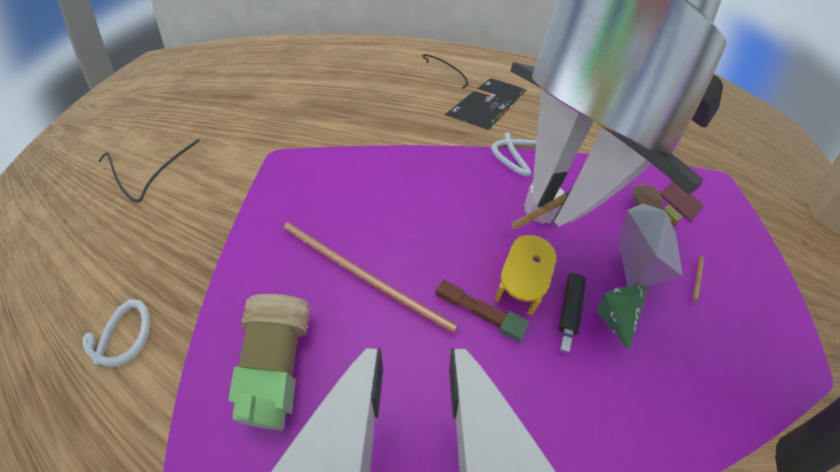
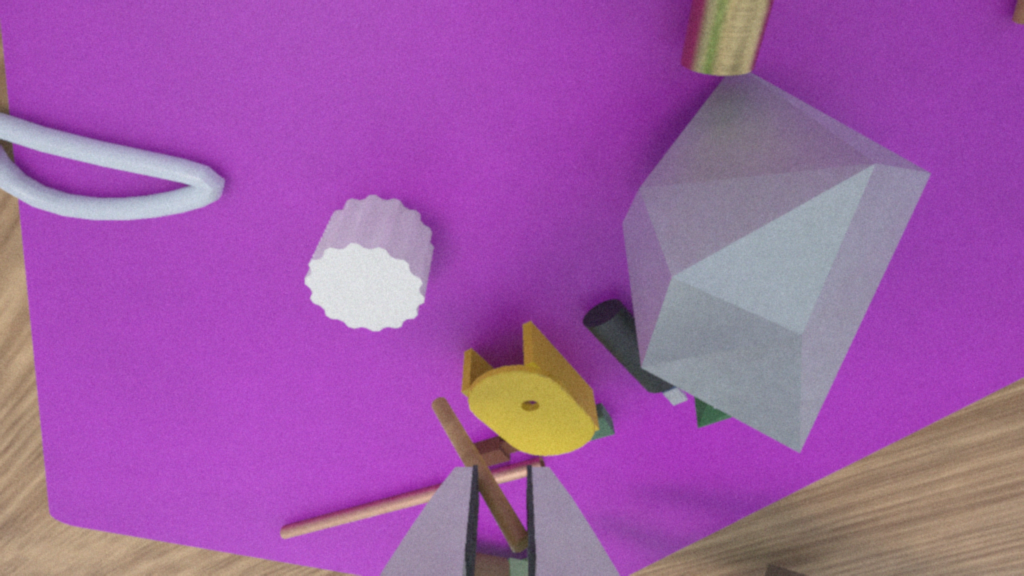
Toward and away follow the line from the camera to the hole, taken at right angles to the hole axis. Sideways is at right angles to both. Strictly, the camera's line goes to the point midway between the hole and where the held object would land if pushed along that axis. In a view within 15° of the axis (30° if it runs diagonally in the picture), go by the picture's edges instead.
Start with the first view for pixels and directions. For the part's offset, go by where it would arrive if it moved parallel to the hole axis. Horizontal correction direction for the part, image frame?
right
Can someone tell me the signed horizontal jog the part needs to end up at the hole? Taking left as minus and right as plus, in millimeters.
+21 mm
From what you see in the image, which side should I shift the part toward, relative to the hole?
The right
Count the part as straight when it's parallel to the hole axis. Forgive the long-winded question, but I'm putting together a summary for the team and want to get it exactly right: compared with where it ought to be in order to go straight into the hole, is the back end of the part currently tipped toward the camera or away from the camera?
Toward
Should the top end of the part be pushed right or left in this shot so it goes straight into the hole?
Left.
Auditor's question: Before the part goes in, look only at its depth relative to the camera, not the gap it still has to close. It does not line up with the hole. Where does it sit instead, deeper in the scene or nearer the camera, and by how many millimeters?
Deeper in the scene, 18 mm
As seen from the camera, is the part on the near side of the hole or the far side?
far
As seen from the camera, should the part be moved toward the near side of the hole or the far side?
near
